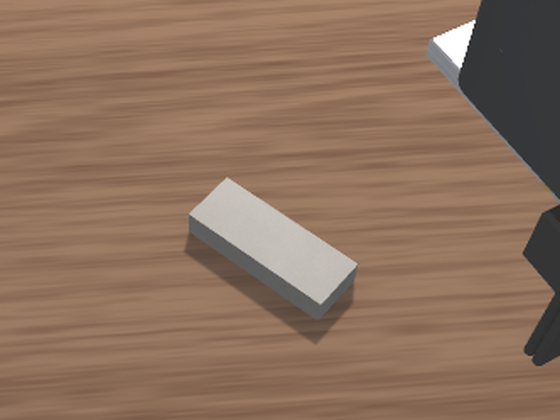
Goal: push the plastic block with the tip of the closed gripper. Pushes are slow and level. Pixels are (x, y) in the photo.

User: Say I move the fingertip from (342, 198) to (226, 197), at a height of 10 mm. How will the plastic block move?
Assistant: It slides, and turns counterclockwise by about 20° (seen from above).
